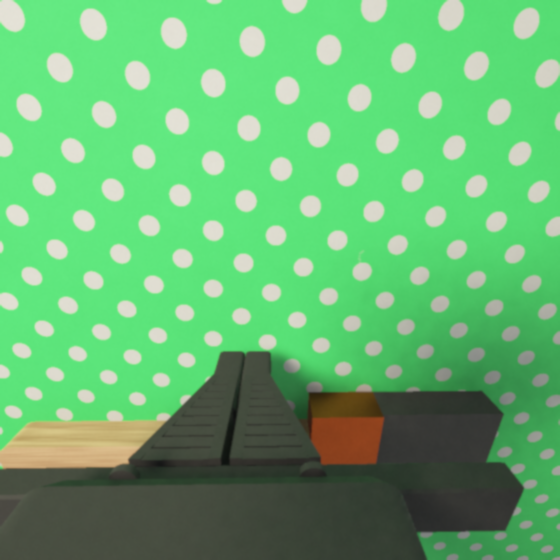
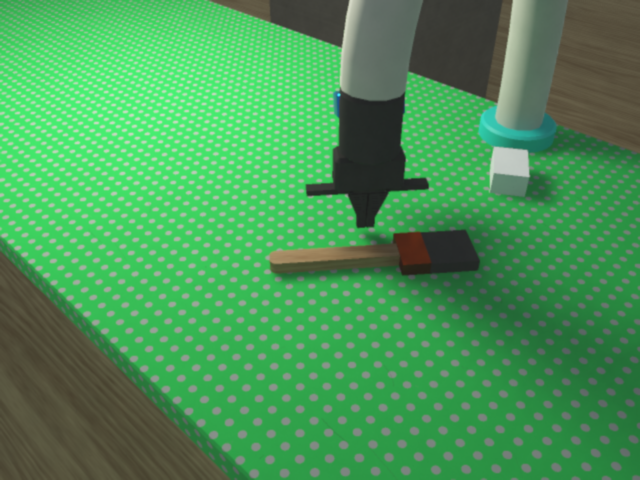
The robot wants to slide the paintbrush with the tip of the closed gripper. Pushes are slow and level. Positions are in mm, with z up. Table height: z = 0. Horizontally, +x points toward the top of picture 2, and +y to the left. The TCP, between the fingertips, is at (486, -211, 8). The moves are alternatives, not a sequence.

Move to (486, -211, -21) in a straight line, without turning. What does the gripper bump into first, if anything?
The table

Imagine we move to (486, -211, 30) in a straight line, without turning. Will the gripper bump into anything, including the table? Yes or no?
No

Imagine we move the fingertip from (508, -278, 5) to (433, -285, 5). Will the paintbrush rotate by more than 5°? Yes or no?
Yes

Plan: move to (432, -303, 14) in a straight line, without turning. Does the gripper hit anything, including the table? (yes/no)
yes

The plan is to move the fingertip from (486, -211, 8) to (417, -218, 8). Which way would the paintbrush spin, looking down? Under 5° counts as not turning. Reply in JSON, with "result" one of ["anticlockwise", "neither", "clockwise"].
{"result": "anticlockwise"}

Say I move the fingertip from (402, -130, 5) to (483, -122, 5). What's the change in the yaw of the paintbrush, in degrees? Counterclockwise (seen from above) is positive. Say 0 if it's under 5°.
-26

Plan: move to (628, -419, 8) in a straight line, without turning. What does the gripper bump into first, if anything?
The block

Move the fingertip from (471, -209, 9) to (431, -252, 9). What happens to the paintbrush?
It slides along with almost no turn.
